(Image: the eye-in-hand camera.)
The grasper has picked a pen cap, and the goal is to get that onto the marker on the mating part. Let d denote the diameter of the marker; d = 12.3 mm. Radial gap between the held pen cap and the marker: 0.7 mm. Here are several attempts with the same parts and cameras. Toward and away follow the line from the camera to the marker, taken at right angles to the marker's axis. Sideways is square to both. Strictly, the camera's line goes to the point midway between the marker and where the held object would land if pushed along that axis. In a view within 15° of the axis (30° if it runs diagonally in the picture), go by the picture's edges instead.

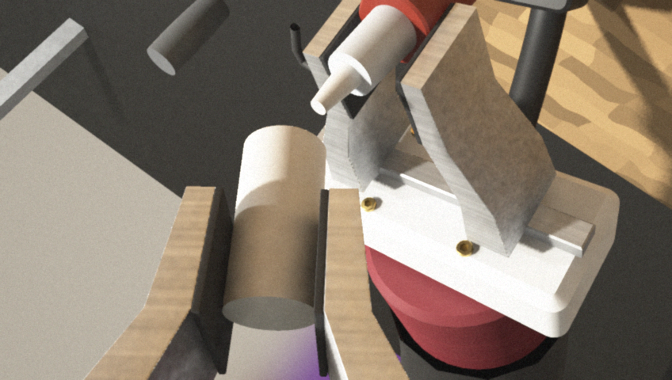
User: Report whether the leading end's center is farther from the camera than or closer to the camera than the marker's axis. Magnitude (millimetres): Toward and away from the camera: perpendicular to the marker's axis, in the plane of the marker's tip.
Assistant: farther, 1.3 mm
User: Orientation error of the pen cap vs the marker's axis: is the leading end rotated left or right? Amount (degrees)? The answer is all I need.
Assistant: left, 30°
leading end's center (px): (285, 149)
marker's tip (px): (318, 107)
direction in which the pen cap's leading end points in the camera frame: [0.03, -0.85, 0.53]

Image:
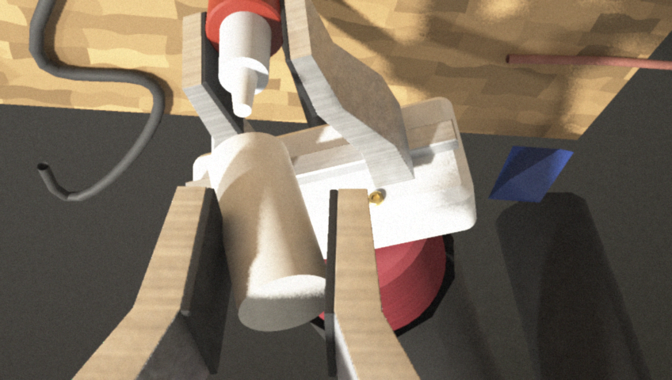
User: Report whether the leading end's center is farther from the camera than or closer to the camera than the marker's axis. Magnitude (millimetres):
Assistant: farther, 0.8 mm
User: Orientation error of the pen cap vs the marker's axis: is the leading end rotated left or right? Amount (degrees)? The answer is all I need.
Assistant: left, 12°
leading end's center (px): (248, 161)
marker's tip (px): (242, 110)
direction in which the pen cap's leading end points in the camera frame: [-0.28, -0.72, 0.63]

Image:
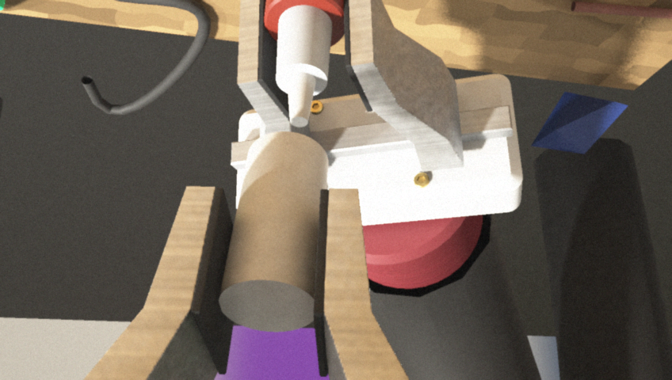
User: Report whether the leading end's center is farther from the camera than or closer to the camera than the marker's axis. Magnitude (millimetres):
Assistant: farther, 0.2 mm
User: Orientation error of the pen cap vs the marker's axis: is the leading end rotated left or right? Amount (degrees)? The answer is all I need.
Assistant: right, 2°
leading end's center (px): (288, 160)
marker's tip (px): (299, 121)
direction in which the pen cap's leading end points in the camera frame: [0.04, -0.74, 0.67]

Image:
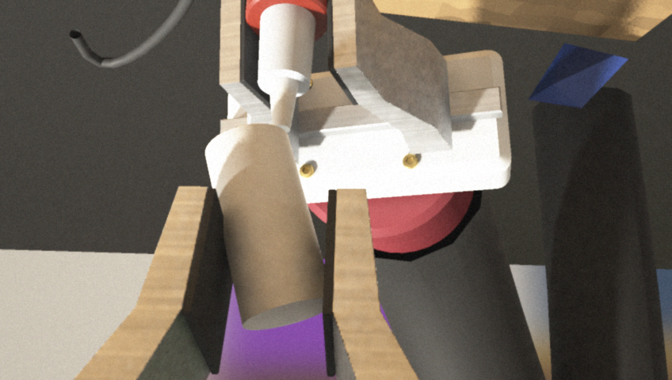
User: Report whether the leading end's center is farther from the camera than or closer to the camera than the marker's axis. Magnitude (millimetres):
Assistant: closer, 5.6 mm
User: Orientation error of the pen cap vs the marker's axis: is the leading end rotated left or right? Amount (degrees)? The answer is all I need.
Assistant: left, 17°
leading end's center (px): (247, 145)
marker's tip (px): (281, 129)
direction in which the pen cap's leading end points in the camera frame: [-0.27, -0.88, 0.38]

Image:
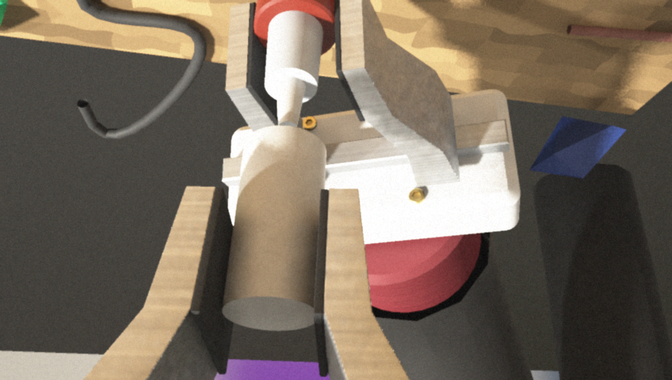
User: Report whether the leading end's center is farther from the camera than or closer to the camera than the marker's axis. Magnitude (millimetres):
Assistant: 0.0 mm
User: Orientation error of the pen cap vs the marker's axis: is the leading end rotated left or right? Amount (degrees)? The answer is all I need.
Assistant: 0°
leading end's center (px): (285, 149)
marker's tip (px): (287, 127)
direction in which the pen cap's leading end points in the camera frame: [0.03, -0.85, 0.53]

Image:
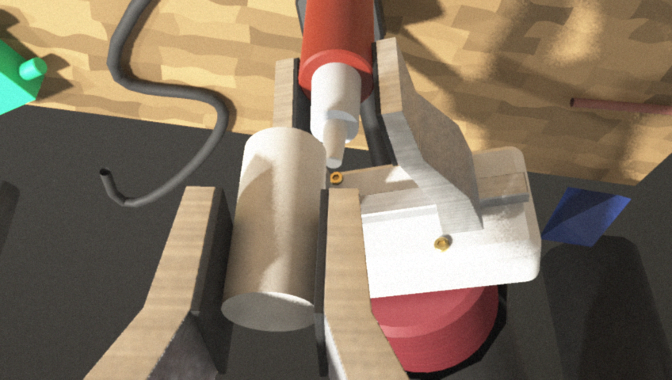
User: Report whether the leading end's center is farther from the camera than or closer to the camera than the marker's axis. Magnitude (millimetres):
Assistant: closer, 9.5 mm
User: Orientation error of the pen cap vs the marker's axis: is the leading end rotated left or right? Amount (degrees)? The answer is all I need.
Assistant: 0°
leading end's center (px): (286, 152)
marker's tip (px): (333, 162)
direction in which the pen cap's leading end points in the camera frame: [0.03, -0.82, 0.57]

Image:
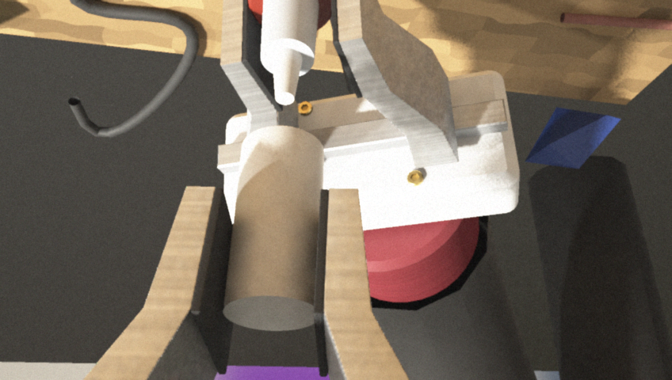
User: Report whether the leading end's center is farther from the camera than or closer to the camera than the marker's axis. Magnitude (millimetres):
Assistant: farther, 5.1 mm
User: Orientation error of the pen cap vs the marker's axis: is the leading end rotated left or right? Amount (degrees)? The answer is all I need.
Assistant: 0°
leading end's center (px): (283, 150)
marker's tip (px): (284, 98)
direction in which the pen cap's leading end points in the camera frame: [0.01, -0.84, 0.54]

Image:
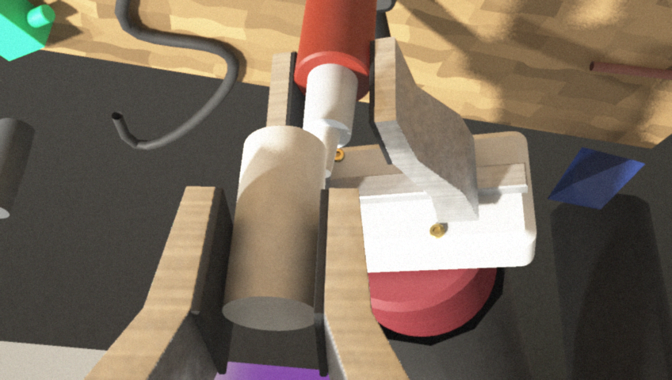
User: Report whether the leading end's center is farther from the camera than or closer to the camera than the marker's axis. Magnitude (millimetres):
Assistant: closer, 12.7 mm
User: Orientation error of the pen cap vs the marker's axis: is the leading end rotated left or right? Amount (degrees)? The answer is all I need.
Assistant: left, 3°
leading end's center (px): (285, 149)
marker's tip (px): (322, 173)
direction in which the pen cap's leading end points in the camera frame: [0.03, -0.85, 0.53]
